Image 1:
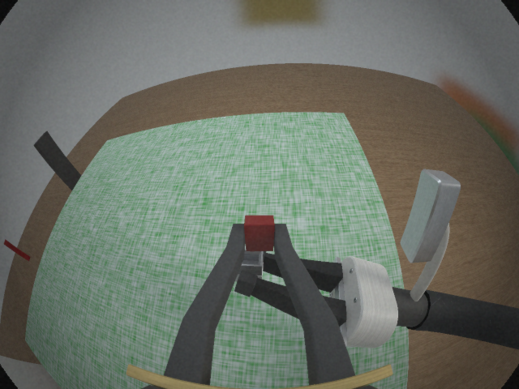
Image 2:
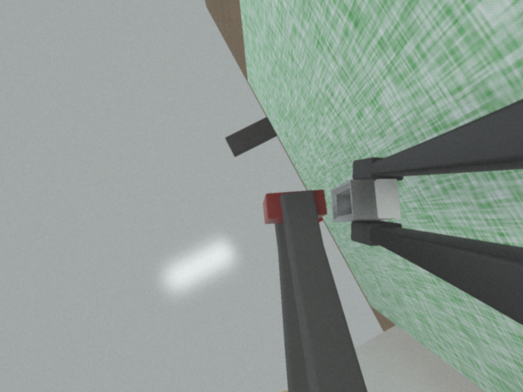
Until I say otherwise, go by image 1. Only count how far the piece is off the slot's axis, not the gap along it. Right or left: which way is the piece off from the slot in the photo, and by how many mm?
Right, 11 mm
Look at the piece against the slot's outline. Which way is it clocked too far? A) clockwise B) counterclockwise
B
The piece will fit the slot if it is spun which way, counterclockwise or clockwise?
clockwise
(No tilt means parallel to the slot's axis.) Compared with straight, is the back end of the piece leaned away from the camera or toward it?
Toward the camera
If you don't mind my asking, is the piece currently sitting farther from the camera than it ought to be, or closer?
closer
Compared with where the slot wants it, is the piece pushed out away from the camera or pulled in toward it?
Pulled in
